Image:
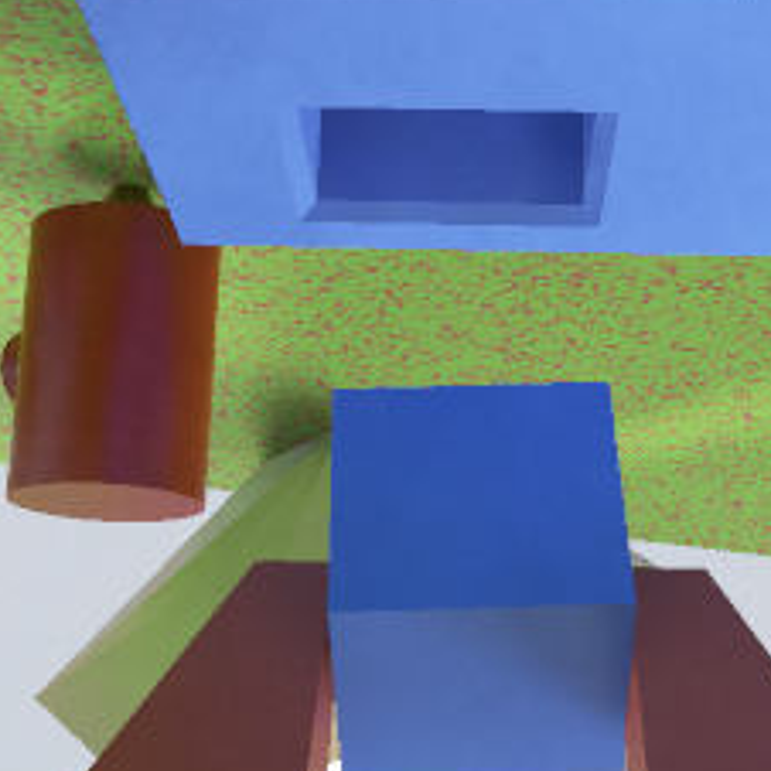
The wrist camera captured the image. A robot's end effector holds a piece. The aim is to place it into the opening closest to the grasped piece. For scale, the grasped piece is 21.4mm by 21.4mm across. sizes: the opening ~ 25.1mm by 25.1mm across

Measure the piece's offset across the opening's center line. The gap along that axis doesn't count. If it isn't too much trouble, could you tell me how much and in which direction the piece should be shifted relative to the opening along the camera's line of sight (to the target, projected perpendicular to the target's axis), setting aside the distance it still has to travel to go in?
5.8 mm away from the camera

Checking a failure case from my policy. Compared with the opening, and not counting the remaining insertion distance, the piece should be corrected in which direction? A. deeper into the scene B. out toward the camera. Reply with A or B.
A

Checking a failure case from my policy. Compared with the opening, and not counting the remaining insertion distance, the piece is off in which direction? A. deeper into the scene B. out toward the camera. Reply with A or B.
B

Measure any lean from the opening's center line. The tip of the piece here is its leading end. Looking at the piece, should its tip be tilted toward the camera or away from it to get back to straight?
toward

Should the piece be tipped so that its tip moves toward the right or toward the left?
Its tip should move toward the right.

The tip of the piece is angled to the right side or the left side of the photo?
It is angled to the left side.

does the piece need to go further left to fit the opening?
yes
